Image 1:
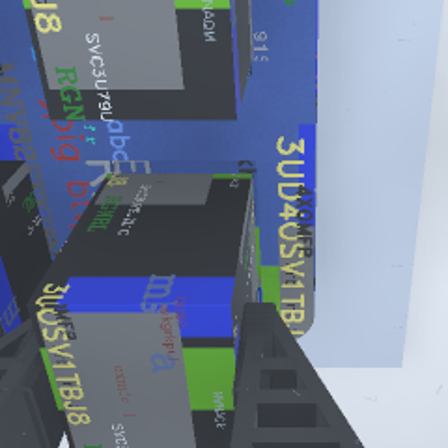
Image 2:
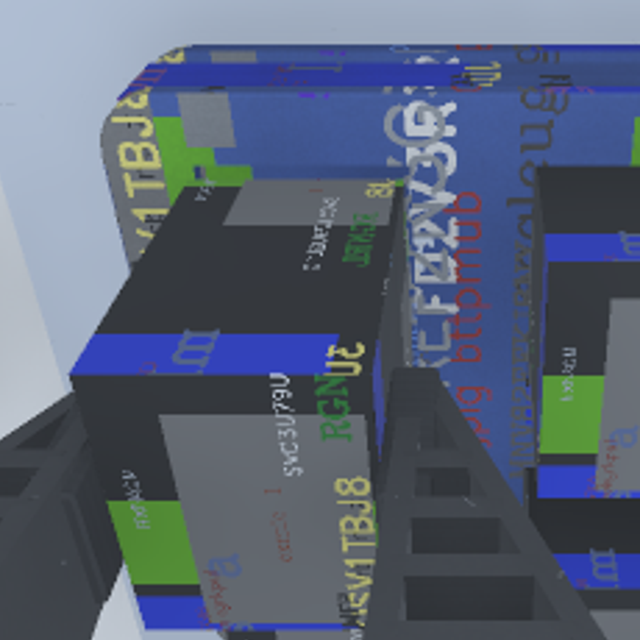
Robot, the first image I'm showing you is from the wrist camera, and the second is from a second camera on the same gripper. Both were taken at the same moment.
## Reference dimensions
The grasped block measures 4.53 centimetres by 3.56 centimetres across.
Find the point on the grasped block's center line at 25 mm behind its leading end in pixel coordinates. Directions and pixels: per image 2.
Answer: [286, 378]

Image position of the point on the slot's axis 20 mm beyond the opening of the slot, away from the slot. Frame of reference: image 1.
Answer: [179, 281]

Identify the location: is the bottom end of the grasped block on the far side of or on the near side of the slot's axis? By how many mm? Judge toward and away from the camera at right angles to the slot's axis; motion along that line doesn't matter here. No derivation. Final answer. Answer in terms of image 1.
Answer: far side, 1 mm

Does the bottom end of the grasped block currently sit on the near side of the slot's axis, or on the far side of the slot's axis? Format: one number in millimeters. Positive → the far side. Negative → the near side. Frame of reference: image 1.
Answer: 1

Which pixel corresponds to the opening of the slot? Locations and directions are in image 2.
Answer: [314, 284]

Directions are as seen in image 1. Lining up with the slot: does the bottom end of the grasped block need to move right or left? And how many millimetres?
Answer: 0 mm

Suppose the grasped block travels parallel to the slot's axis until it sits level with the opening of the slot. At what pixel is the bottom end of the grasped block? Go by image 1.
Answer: [192, 243]

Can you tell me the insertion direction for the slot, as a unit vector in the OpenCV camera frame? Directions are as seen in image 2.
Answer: [0.00, -0.56, 0.83]

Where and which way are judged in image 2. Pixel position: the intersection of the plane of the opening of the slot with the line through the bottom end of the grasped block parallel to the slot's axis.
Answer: [314, 281]

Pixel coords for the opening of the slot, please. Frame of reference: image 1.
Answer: [191, 241]

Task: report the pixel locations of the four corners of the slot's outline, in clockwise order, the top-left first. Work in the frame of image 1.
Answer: [109, 160], [255, 160], [262, 310], [136, 310]

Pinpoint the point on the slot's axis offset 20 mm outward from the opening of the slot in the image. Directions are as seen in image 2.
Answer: [297, 345]

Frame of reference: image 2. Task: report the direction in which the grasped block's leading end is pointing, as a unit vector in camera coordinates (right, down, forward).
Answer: [0.00, -0.56, 0.83]

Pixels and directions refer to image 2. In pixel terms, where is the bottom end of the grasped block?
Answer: [310, 296]

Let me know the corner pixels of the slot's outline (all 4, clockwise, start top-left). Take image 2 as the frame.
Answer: [192, 166], [409, 166], [419, 386], [233, 386]

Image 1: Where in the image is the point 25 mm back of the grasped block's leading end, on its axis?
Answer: [173, 308]

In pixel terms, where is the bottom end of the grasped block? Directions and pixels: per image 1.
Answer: [189, 253]

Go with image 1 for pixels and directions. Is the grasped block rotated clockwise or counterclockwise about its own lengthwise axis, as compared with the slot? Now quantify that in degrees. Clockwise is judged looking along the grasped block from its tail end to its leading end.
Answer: 0 degrees
